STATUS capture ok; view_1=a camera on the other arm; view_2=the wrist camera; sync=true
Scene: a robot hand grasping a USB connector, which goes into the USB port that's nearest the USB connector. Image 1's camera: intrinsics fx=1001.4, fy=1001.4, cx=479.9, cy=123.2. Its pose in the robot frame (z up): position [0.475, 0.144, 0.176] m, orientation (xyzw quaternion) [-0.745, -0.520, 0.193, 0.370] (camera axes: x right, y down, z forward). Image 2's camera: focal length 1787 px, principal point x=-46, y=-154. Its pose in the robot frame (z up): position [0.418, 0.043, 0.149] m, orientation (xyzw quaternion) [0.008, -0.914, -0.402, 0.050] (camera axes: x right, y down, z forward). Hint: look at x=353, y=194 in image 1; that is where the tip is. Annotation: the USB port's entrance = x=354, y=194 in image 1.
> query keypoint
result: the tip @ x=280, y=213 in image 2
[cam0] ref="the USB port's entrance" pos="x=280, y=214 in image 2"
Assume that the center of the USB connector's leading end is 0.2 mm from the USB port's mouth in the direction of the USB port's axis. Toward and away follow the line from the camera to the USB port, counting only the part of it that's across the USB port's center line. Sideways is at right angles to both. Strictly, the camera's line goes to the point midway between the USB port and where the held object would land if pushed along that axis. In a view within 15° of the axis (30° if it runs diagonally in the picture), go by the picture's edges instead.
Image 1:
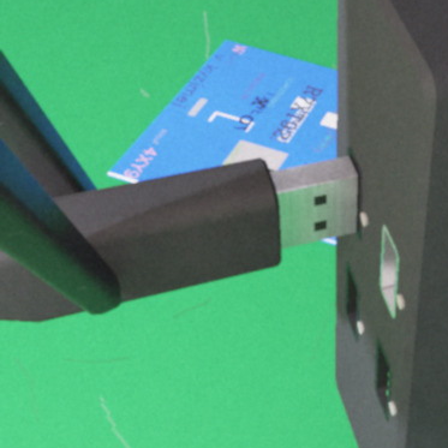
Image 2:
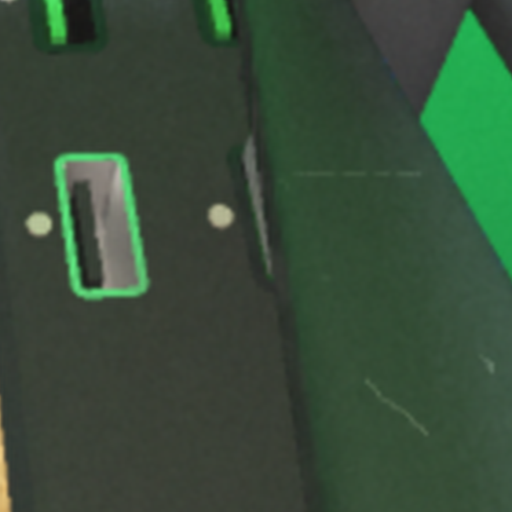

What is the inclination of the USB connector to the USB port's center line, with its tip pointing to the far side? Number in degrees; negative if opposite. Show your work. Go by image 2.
Tip at x=280, y=213
20 mm back along its center line: x=329, y=79
If it were straight, that would be at x=329, y=78
The difference has a component of 0.4 px to the near side
At about 10.11 px/mm, that's 0.4 / 10.11 = 0.0 mm
Its back end leans asin(0.0 / 20) = 0° that way
=> 0
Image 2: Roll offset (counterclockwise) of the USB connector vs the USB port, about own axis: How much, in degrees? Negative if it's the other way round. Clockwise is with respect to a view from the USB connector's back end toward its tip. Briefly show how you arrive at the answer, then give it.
Across its tip, its midline runs from x=254, y=215 to x=305, y=212
Matched to the USB port, that would run from x=254, y=215 to x=305, y=212
So it's rolled about 0°
=> 0
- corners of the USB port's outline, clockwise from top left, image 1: x=350, y=152, x=360, y=174, x=359, y=234, x=349, y=211
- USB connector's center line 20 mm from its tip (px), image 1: x=216, y=223
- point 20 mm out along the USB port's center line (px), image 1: x=217, y=223
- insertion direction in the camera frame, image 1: [0.92, -0.18, 0.35]
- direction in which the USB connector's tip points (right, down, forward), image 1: [0.92, -0.18, 0.35]
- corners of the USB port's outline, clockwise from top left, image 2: x=238, y=154, x=292, y=152, x=323, y=278, x=266, y=281
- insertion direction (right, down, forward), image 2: [-0.06, 0.68, 0.73]
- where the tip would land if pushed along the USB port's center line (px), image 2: x=280, y=214
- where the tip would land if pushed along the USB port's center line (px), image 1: x=354, y=194
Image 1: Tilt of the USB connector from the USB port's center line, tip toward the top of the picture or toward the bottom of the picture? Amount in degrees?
0°
